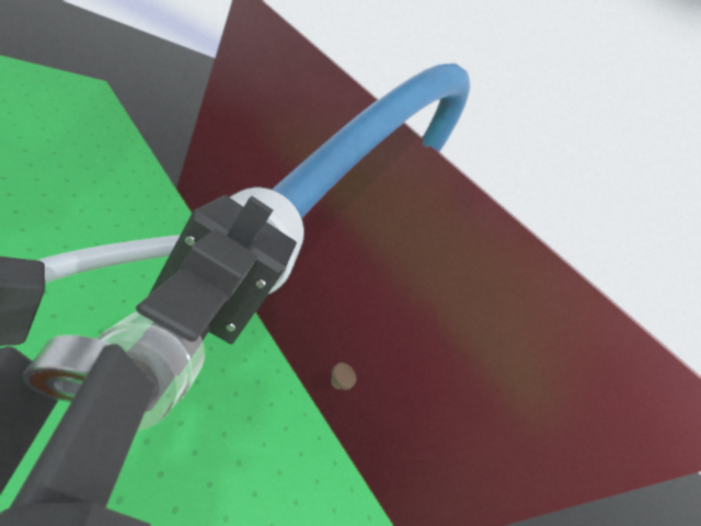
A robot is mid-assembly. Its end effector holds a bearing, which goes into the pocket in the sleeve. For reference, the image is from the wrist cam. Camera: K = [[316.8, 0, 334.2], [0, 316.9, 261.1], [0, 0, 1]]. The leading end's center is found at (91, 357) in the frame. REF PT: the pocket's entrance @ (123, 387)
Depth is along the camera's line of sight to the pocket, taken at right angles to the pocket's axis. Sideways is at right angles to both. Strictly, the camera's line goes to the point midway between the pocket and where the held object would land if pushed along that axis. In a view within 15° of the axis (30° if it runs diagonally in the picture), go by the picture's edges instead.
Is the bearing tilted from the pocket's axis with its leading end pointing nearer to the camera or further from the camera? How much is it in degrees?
Nearer, 25°
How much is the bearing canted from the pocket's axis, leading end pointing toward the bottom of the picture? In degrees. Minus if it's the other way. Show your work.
Leading end at (91, 357)
10 mm back along its center line: (69, 394)
If it were straight, that would be at (63, 378)
The difference has a component of 15.7 px toward the bottom of the picture
At about 4.38 px/mm, that's 15.7 / 4.38 = 3.6 mm
Its rear end leans asin(3.6 / 10) = 21° that way, so its leading end points toward the top of the picture
So: -21
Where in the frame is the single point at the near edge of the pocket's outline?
(147, 365)
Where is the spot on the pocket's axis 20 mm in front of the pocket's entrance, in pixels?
(79, 434)
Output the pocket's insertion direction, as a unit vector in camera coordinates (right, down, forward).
[-0.09, -0.20, 0.98]
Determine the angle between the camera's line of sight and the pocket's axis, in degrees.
41°
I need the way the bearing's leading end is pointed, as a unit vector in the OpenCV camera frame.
[-0.01, -0.69, 0.72]
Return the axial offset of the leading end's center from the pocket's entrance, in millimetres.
11.7 mm
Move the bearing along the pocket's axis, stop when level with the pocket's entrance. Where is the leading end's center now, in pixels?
(116, 338)
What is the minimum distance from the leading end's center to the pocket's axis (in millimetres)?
16.7 mm
